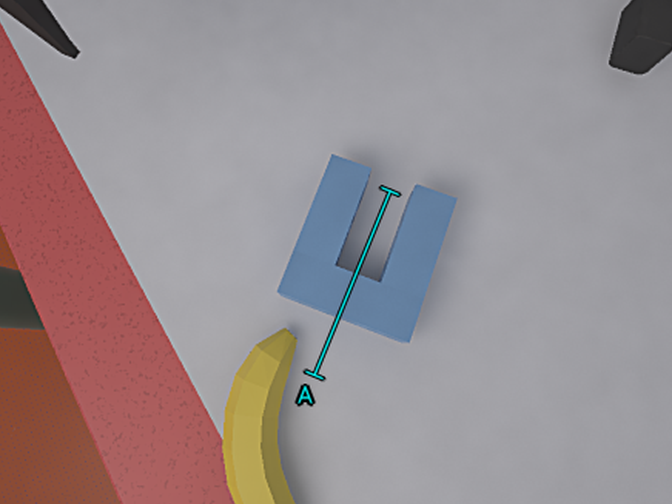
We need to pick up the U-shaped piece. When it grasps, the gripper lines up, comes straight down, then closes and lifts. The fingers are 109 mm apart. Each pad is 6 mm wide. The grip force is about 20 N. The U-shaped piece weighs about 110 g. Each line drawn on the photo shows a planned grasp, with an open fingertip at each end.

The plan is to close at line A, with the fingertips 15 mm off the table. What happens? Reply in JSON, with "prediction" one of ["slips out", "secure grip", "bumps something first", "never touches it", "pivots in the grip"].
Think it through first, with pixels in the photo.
Open fingertips: (314, 375) and (390, 191)
Way in: clear.
The fingers overlap it by 13 mm from their tips.
Width at the pads: 23 mm
Once gripped, the pads press on it head-on.
Weight: about 110 g
Center of mass: (364, 255), 26 mm horizontally from the middle of where it's gripped
The pads can hold that.
Answer: {"prediction": "secure grip"}
